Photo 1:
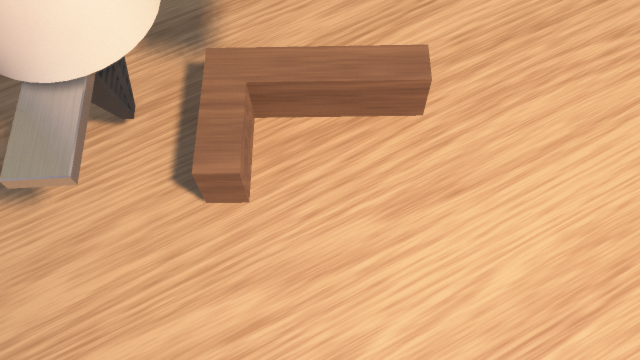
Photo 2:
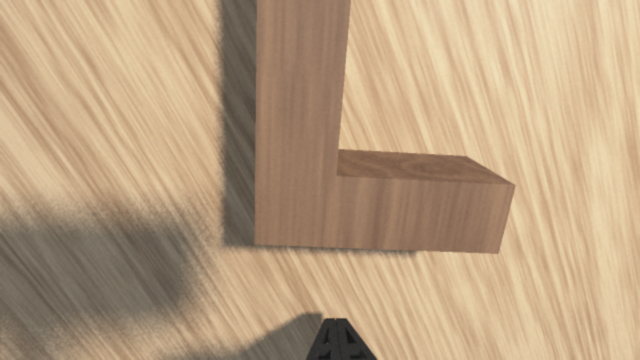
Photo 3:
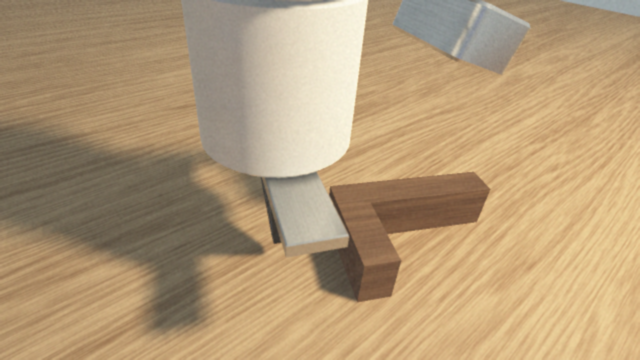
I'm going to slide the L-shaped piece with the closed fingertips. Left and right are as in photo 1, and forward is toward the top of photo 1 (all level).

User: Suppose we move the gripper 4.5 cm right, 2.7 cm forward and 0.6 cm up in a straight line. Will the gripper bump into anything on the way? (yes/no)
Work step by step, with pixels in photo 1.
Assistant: Path of the gripper's tip: (129, 112) to (231, 52)
Height above the table: 1.4 cm to 2.0 cm
After 3.8 cm, a finger hits the L-shaped piece at (204, 67).
Answer: yes
